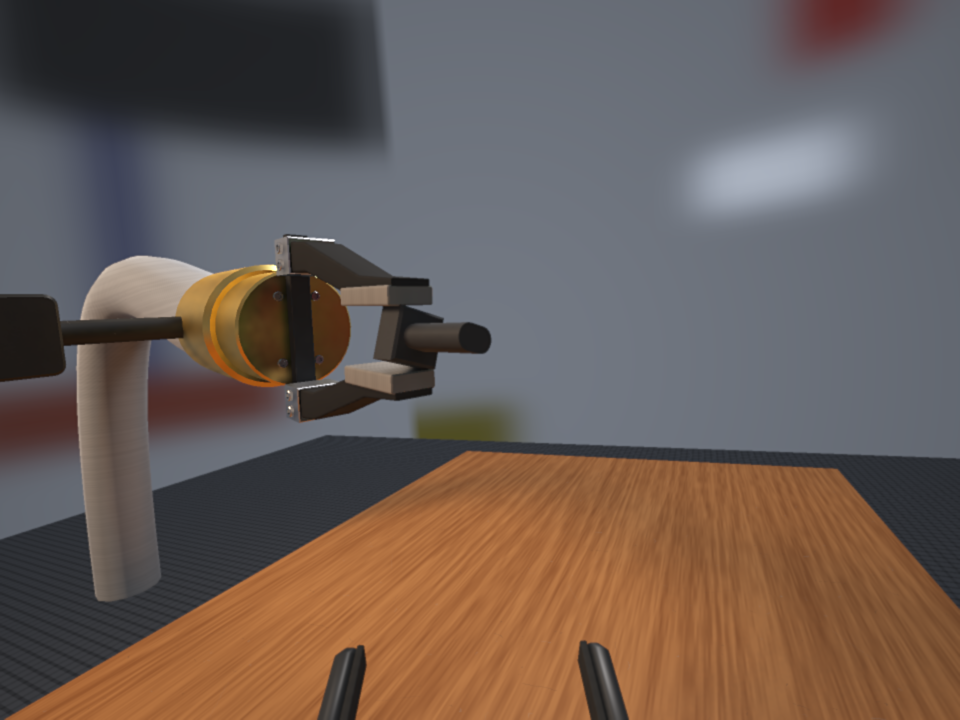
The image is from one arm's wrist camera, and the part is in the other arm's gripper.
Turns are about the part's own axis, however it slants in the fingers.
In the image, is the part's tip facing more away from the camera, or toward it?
Toward

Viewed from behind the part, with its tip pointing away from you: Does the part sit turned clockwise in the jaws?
No
